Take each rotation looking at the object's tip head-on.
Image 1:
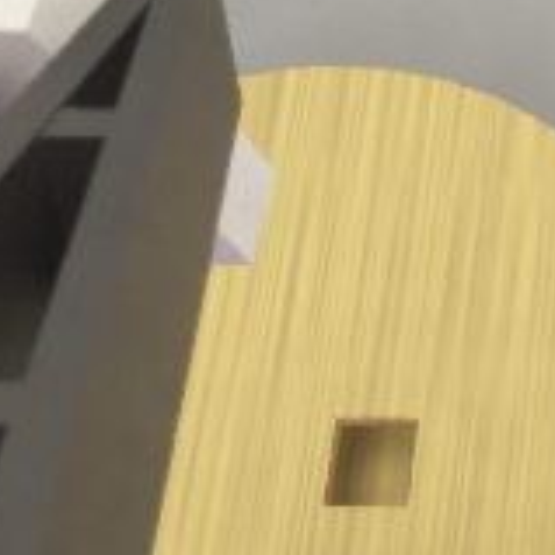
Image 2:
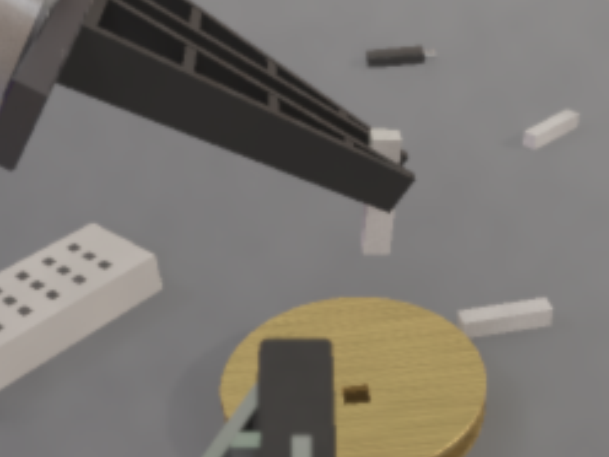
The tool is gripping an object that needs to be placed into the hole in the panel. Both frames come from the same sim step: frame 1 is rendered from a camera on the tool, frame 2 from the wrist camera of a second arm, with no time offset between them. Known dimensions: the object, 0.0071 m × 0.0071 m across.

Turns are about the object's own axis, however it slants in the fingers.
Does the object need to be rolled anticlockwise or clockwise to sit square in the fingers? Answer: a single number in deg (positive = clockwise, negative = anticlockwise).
+1

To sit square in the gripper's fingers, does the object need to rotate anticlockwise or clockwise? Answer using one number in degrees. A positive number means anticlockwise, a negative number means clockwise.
-1

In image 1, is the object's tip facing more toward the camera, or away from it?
Away

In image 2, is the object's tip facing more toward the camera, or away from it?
Away
